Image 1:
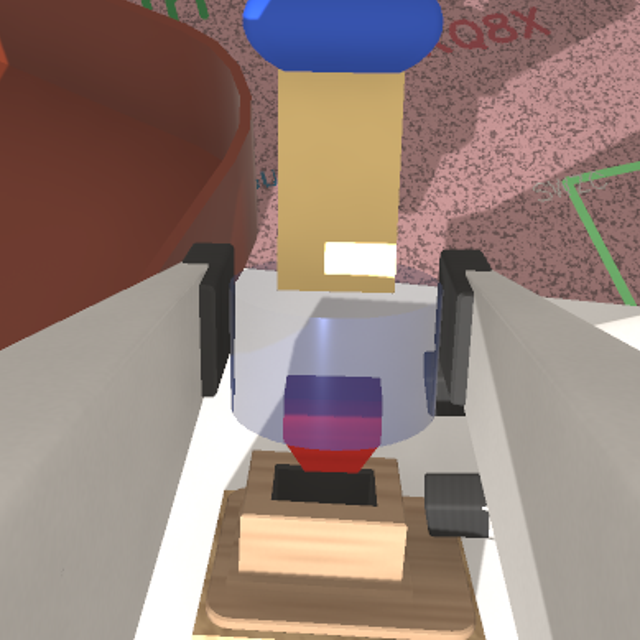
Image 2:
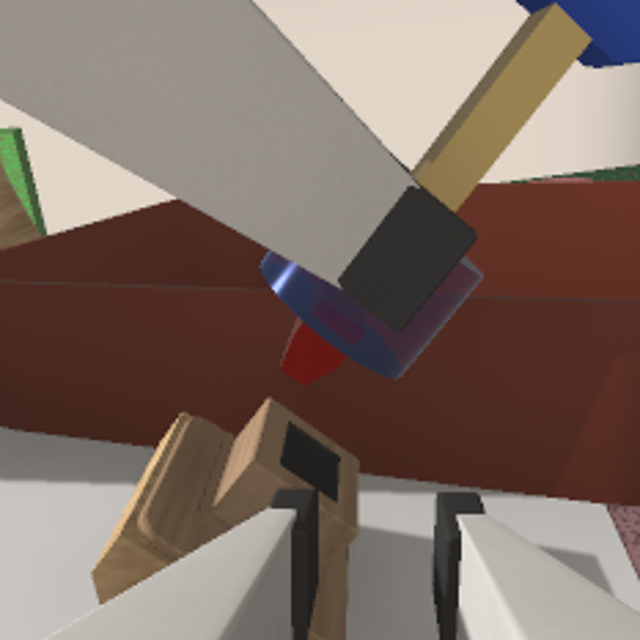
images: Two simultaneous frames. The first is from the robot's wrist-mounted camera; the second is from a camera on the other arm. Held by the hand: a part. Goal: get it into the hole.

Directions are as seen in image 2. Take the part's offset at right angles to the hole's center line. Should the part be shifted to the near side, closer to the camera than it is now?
No

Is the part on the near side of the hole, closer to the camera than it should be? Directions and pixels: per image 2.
Yes

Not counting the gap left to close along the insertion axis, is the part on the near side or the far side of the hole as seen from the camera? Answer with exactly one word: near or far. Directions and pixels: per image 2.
near

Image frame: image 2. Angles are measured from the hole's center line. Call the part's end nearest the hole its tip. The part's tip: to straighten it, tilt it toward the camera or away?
Away, by 2°.

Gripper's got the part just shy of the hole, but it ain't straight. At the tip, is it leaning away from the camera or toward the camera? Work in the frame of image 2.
Toward

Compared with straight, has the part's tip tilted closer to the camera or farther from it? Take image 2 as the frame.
Closer to the camera.

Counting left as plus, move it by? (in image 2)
-12.9 mm

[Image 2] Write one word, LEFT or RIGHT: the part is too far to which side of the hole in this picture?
LEFT

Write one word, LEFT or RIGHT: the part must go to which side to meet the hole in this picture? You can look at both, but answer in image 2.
RIGHT
